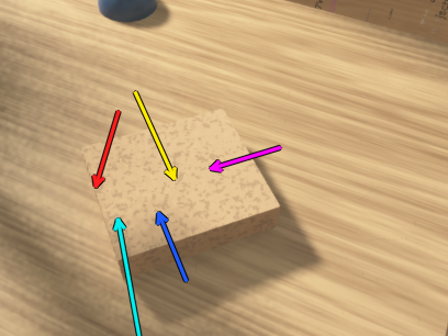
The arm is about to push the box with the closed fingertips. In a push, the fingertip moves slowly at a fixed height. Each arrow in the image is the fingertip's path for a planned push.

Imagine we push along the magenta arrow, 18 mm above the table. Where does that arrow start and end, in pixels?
From (279, 147) to (211, 168)

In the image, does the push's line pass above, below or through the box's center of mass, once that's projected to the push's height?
Through it

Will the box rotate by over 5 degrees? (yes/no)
no
